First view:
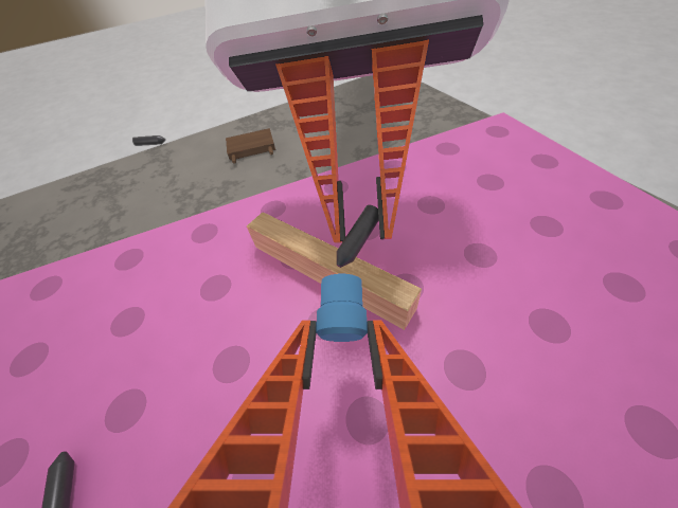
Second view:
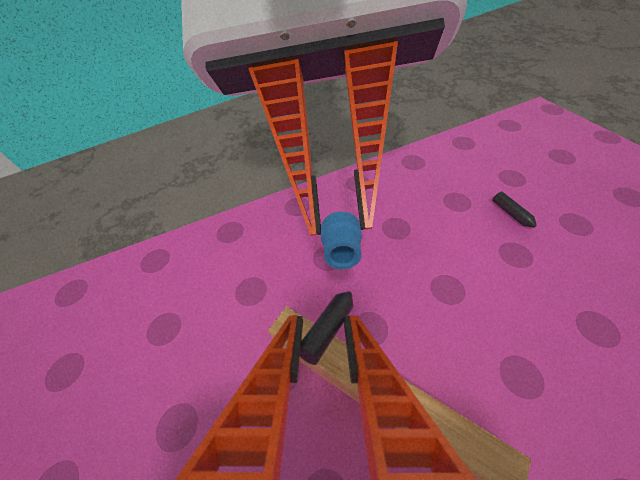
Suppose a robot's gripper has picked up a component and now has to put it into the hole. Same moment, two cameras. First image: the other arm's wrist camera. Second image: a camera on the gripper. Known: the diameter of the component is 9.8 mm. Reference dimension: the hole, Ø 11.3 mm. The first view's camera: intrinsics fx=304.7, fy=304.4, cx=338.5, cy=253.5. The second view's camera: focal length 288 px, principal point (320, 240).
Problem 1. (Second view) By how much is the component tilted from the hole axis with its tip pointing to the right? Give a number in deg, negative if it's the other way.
31
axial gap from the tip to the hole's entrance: 12.7 mm
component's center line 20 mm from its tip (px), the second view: (327, 325)
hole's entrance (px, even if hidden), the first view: (341, 281)
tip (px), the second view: (349, 293)
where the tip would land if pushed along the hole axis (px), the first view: (338, 290)
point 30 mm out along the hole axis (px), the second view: (347, 310)
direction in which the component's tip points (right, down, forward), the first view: [-0.52, 0.80, -0.31]
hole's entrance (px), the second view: (342, 256)
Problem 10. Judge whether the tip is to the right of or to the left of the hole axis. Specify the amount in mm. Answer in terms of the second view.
1.7 mm right
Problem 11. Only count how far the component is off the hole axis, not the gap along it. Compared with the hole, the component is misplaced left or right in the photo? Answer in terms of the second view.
Right
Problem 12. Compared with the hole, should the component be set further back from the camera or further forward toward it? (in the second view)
Further forward
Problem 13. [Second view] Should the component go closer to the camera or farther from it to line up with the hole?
Closer
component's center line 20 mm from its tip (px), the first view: (359, 234)
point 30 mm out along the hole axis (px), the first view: (341, 223)
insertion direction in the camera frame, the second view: [0.00, -0.65, 0.76]
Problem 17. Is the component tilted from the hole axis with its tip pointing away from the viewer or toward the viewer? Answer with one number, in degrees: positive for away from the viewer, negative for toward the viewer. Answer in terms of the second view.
4
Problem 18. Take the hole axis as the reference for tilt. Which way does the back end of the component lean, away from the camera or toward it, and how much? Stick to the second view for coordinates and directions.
Toward the camera, 4 degrees.
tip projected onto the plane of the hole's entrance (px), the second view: (347, 272)
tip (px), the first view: (338, 266)
